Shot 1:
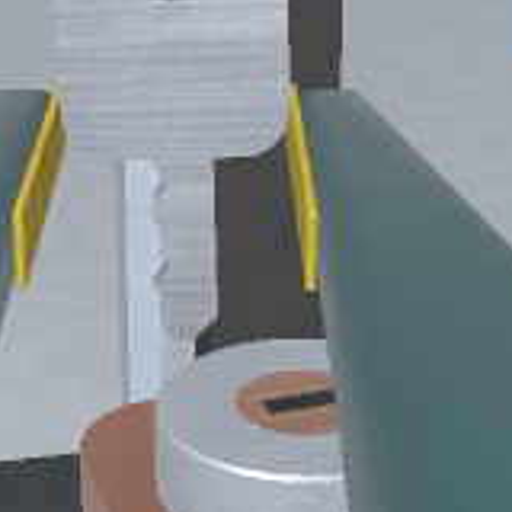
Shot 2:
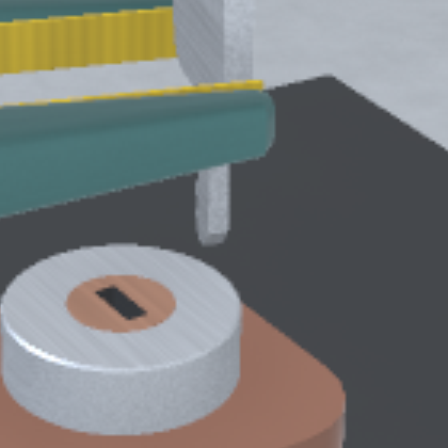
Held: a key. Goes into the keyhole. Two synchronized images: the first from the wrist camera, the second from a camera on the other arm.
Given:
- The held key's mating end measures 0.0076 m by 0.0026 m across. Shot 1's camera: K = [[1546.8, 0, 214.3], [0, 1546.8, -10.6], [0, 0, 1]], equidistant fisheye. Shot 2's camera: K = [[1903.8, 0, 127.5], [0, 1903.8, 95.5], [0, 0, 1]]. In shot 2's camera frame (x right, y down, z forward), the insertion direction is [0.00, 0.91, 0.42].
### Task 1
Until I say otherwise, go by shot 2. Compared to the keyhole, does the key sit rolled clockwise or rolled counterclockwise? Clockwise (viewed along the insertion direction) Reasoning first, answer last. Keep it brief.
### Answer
Across its lower end, its midline runs from x=200, y=241 to x=219, y=239
Matched to the keyhole, that would run from x=201, y=243 to x=218, y=237
So it's rolled about 19° clockwise
Answer: Clockwise
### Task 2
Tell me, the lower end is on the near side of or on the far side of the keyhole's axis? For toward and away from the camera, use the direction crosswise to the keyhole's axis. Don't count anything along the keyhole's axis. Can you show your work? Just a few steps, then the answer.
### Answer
Shot 2: lower end at x=210, y=240, keyhole at x=120, y=303
Shot 1: lower end at x=183, y=335, keyhole at x=303, y=401
Let g be the gap along the axis, d the offset away from shot 2's camera, and s the offset to the right in shot 2
s ≈ 11.2 mm
In shot 2 it looks 8.2 mm out along the axis: 0.86 g + 0.52 d - 0.01 s = 8.2
In shot 1 it looks -13.2 mm across the axis (right is positive): -0.98 d + 0.2 s = -13.2
Solving: g = 0.1 mm, d = 15.8 mm
Answer: Far side
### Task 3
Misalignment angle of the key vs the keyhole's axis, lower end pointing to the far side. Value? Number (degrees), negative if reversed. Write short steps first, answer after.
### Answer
If it were straight, the key would be seen about 61° from end-on
It's seen about 62° from end-on
Its tail end leans 62 - 61 = 1° to the far side, so its lower end points to the near side
Answer: -1
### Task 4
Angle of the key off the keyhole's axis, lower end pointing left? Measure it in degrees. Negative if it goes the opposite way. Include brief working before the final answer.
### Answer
Lower end at x=210, y=240
30 mm back along its center line: x=211, y=27
If it were straight, that would be at x=215, y=29
The difference has a component of 3.7 px left
At about 8.05 px/mm, that's 3.7 / 8.05 = 0.5 mm
Its tail end leans asin(0.5 / 30) = 1° that way, so its lower end points right
Answer: -1
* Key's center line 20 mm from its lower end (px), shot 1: x=177, y=164
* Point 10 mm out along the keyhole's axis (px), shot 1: x=305, y=312
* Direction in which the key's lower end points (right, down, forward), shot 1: [0.03, 0.97, 0.24]
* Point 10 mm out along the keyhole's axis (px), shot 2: x=121, y=232
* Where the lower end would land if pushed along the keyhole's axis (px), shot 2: x=210, y=241
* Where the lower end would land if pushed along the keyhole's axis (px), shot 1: x=183, y=337
